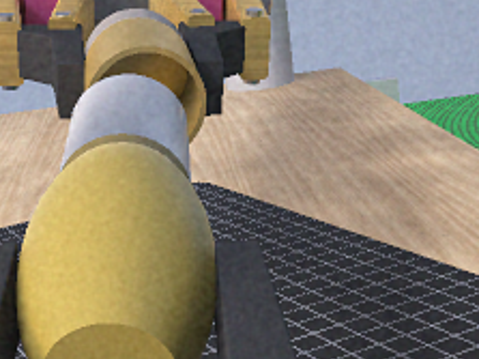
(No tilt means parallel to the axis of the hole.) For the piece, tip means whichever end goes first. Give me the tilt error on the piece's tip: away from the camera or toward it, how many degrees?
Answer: Toward the camera, 3°
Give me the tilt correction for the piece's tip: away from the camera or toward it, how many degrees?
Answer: Away from the camera, 3°
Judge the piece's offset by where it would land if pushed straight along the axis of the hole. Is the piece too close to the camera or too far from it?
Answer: Too close
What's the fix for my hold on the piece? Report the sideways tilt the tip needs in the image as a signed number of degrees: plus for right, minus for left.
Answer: -6°
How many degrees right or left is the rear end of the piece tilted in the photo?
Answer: 6° left.
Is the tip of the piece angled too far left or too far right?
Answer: Too far right
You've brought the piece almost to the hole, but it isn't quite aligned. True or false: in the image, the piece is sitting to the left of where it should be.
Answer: True
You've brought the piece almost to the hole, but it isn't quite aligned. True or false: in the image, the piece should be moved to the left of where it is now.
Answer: False
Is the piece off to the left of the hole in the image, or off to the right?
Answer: It's off to the left.
